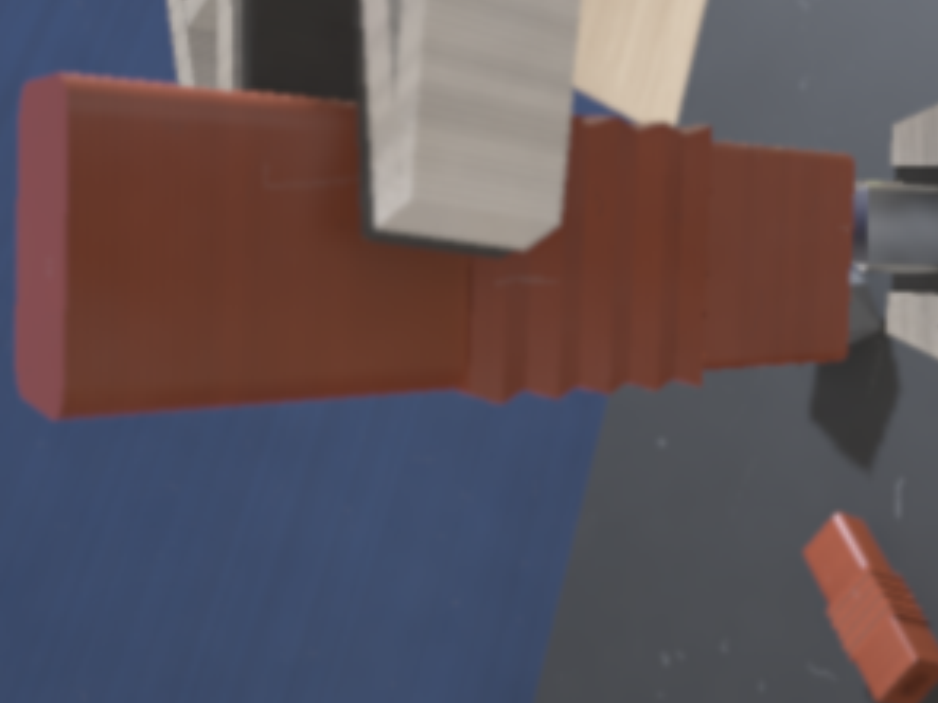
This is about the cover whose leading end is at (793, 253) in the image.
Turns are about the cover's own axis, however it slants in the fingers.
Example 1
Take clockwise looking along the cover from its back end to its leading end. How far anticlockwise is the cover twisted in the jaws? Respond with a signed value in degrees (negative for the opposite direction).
-24
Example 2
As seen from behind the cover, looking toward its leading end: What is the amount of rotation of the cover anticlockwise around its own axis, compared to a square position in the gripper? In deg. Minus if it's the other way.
-24
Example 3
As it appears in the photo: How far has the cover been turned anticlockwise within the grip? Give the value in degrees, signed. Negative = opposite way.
-24
